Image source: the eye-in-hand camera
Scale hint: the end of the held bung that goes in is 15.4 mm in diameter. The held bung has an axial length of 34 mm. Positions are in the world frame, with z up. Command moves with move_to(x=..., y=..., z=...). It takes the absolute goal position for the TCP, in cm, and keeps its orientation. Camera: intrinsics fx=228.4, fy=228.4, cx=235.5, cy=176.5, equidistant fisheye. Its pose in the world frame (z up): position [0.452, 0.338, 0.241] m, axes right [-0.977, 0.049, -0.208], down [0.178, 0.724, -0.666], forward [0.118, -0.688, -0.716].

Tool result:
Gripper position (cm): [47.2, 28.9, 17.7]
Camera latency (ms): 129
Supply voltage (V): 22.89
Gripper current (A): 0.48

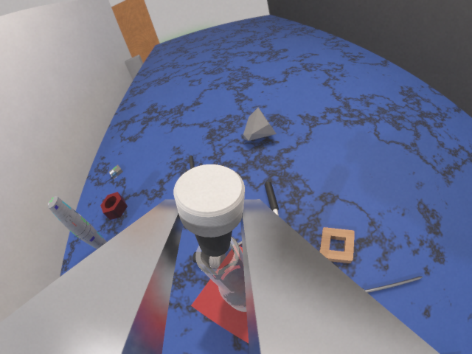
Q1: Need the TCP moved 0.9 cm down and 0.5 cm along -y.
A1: move_to(x=47.2, y=28.4, z=16.8)
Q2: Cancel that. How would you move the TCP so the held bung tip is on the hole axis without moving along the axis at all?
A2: move_to(x=47.5, y=28.7, z=17.7)
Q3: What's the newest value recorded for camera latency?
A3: 129 ms
